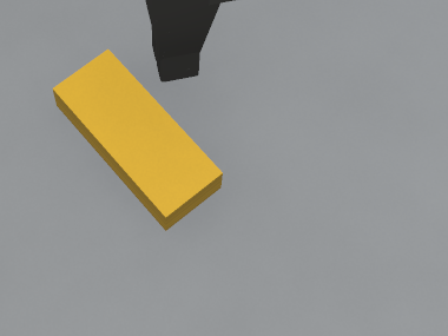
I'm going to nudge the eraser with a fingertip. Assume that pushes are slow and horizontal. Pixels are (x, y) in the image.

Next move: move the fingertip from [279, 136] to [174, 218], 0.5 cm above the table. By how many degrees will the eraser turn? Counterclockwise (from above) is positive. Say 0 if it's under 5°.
-36
